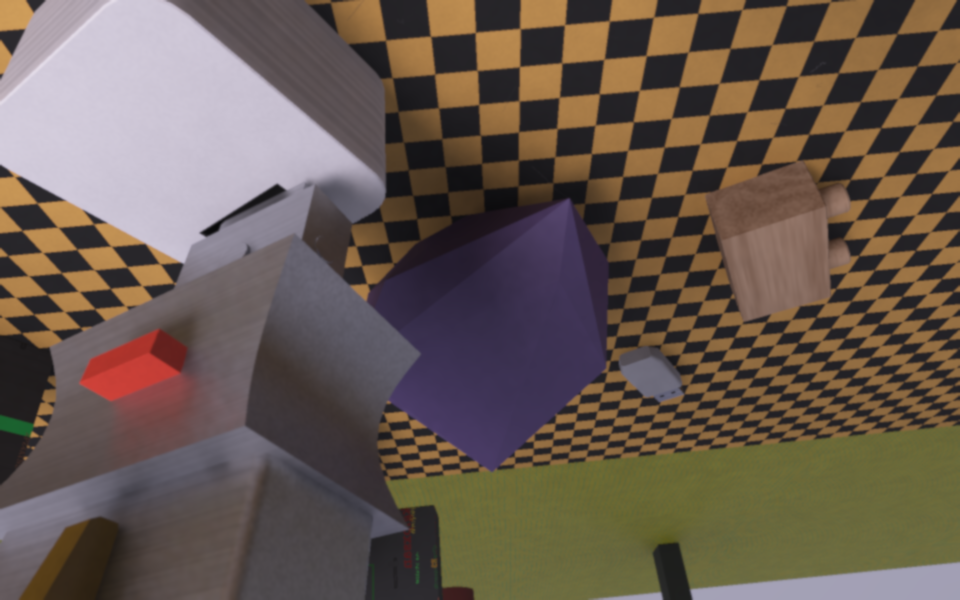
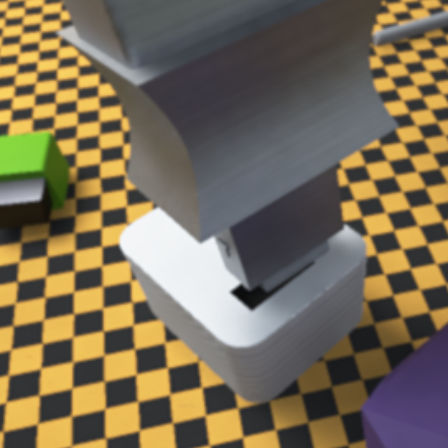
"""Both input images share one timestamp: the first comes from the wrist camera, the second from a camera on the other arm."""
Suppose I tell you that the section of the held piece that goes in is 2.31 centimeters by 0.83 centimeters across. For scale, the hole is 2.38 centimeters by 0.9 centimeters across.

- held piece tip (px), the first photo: [276, 214]
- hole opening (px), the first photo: [254, 220]
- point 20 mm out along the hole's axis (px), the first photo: [244, 296]
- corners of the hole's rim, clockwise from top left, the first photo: [201, 233], [277, 185], [309, 208], [234, 252]
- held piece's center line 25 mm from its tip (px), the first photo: [250, 302]
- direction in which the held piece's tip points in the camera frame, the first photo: [0.00, -0.75, 0.66]
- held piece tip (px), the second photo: [290, 264]
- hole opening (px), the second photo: [273, 276]
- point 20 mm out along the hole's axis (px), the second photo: [265, 226]
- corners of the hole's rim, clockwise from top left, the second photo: [230, 291], [292, 246], [313, 262], [251, 310]
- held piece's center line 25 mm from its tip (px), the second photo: [272, 192]
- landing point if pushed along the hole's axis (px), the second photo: [290, 266]
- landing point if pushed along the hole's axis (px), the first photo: [277, 211]
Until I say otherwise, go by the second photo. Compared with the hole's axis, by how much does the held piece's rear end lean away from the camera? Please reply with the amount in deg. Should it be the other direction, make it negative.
7
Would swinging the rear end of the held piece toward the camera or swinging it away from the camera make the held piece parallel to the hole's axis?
toward
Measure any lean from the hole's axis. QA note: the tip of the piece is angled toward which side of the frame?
Right
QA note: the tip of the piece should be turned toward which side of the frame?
Left
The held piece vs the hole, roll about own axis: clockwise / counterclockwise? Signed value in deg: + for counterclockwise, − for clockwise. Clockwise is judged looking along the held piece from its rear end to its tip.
-5
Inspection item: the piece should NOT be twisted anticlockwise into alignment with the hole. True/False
False
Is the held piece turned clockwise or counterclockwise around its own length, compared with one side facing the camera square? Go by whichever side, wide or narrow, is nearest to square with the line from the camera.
counterclockwise
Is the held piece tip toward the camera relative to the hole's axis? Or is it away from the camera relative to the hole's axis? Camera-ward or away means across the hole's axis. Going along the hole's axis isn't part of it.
away
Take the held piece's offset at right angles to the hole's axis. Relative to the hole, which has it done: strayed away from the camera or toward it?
away
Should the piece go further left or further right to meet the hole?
left
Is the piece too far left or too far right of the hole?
right
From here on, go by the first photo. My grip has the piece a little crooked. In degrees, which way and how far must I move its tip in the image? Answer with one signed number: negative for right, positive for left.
7°
